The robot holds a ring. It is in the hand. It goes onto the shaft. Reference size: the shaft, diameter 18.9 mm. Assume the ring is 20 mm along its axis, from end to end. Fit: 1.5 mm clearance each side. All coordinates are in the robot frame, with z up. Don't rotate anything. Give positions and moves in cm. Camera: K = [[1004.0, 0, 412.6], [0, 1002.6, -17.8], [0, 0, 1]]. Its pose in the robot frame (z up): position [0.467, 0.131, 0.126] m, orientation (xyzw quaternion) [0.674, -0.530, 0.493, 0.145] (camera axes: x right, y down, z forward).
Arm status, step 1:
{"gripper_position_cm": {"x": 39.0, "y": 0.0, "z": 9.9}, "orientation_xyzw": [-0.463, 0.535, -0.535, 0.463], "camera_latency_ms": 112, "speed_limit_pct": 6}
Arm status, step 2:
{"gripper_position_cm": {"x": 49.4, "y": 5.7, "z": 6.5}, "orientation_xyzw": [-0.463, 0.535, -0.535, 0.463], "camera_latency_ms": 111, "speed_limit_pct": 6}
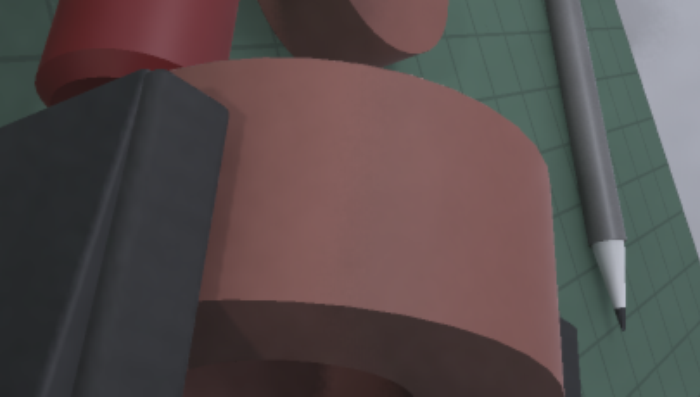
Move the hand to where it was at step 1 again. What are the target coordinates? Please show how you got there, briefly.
Now at {"x": 49.4, "y": 5.7, "z": 6.5}
Move by {"x": -10.4, "y": -5.7, "z": 3.4}
x: 49.4 - 10.4 = 39.0
y: 5.7 - 5.7 = 0.0
z: 6.5 + 3.4 = 9.9
Answer: {"x": 39.0, "y": 0.0, "z": 9.9}
